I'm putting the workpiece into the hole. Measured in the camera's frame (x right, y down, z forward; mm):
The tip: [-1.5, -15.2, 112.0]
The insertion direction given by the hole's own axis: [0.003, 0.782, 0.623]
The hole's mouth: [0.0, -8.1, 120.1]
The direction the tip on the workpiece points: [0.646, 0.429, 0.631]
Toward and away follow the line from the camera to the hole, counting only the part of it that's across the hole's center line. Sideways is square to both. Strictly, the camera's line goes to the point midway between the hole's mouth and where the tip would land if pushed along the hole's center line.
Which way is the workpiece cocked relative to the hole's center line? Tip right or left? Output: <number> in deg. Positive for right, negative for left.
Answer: 40.3
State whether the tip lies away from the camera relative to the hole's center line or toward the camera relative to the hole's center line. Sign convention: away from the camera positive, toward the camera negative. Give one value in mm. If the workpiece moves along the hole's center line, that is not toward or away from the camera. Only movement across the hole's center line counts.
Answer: -2.0
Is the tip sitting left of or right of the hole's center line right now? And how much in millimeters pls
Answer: Left, 1.6 mm
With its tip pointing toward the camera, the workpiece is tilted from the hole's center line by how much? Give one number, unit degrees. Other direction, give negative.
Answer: -16.8
